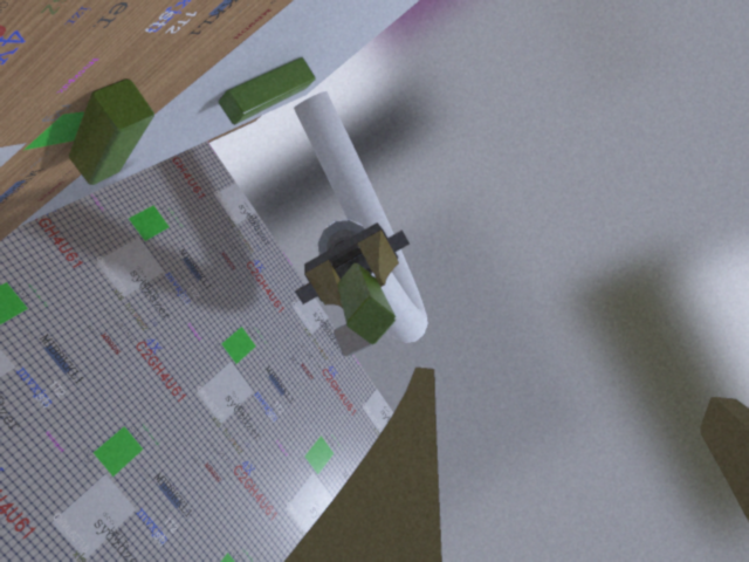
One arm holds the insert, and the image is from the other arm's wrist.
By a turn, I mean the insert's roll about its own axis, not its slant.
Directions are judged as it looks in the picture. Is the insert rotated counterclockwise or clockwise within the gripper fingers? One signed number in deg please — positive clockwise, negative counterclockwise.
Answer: -21
